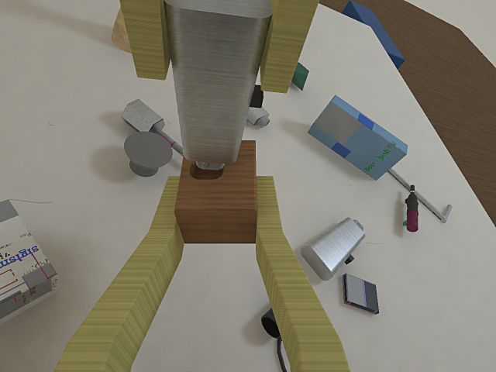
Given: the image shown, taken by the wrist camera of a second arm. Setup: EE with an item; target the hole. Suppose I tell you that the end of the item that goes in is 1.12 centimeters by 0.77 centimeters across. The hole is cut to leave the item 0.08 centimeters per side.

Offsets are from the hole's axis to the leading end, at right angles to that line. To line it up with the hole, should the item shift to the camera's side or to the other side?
the camera's side

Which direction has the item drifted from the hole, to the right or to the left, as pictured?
It has drifted to the right.

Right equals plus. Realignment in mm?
-1.8 mm

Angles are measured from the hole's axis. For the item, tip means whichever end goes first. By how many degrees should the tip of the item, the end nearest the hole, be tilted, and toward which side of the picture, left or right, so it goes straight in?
8° to the right

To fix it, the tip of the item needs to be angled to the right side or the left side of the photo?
It needs to be angled to the right side.

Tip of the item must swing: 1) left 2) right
2
